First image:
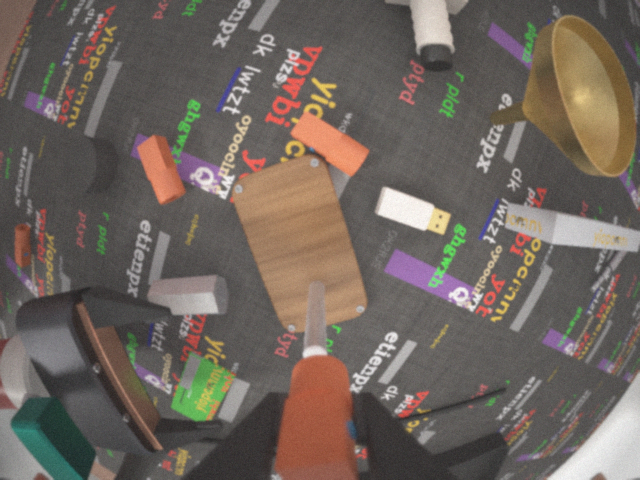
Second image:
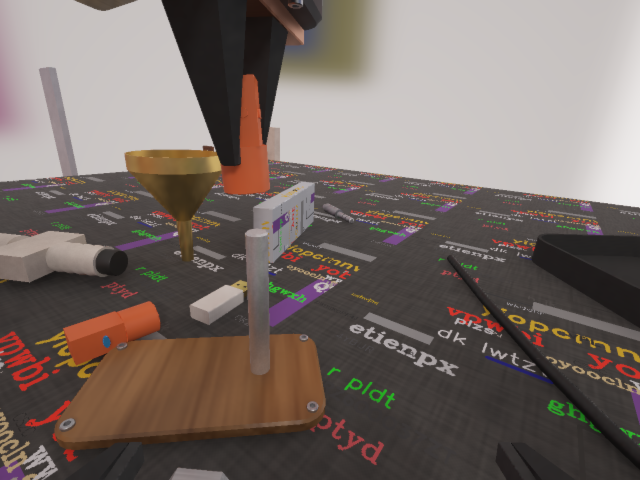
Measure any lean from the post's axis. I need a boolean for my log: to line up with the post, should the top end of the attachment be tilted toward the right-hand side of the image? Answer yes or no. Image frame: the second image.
yes
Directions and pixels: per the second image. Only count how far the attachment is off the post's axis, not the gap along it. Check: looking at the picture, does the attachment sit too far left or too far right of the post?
Too far left
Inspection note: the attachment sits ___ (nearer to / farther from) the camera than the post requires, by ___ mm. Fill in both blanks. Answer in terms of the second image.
Farther from, 2.9 mm
